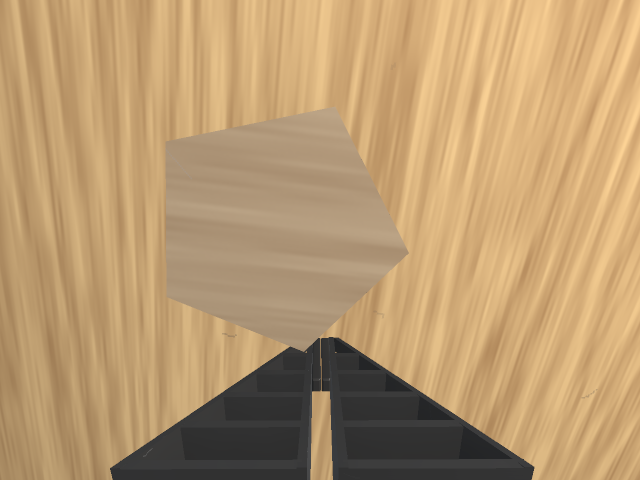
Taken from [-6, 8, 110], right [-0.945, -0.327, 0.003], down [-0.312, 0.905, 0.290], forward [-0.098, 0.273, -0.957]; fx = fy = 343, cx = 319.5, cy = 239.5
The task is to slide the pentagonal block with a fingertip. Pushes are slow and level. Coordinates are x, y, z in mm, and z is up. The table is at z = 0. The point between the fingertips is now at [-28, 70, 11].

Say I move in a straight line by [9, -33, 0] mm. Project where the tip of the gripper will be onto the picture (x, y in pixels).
[329, 244]

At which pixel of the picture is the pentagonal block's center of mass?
[286, 213]

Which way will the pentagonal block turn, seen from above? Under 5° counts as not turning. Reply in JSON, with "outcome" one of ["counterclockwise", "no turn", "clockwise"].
{"outcome": "counterclockwise"}

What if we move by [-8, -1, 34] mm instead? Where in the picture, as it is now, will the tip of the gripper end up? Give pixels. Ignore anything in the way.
[356, 429]
